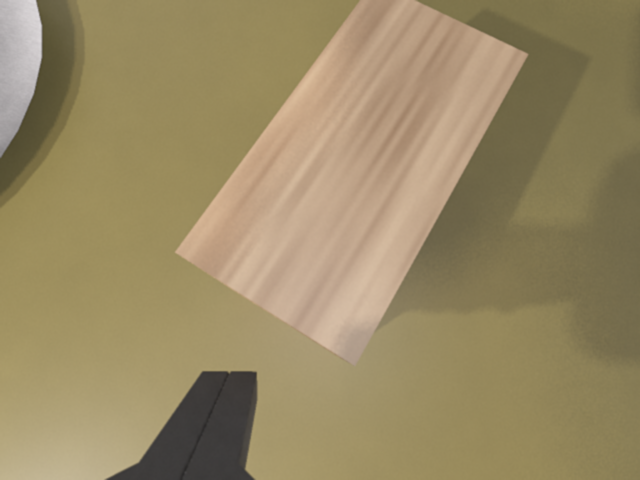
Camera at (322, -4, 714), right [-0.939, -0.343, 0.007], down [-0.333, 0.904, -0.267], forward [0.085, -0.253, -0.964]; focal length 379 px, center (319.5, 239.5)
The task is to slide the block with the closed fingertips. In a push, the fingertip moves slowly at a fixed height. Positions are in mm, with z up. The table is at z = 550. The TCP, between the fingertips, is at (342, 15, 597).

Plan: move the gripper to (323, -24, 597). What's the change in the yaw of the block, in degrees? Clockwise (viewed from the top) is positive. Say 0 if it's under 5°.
-10

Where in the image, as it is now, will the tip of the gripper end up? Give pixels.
(334, 282)
